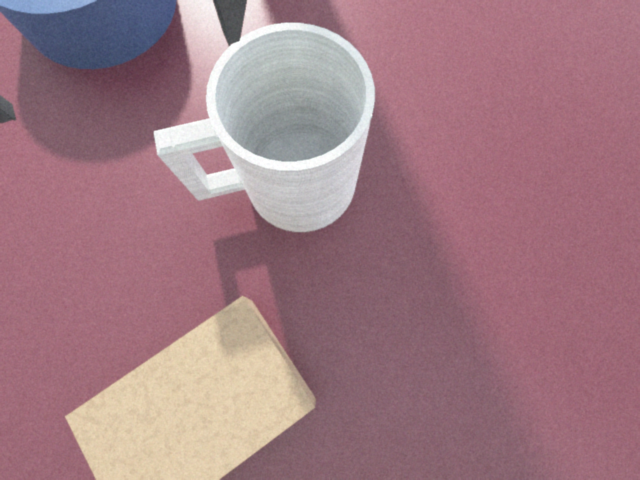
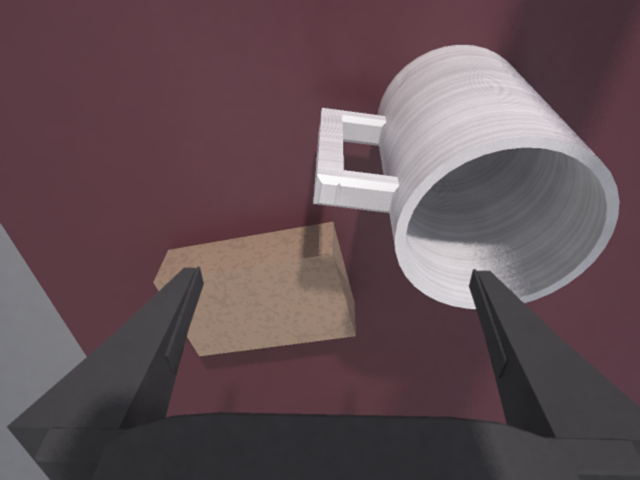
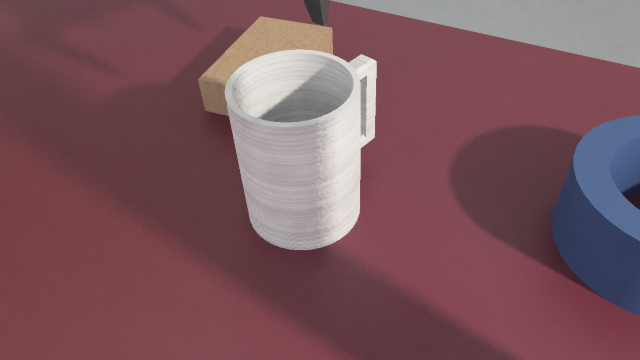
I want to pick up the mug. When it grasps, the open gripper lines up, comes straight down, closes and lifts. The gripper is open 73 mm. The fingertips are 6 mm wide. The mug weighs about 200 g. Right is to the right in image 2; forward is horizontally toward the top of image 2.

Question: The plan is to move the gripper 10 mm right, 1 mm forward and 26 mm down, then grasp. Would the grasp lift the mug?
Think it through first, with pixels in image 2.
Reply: Open fingertips: (251, 217) and (484, 218)
Their height above the table: 95 mm
Way in: clear.
Between the pads: nothing. They close 3 mm short of it.
Answer: No
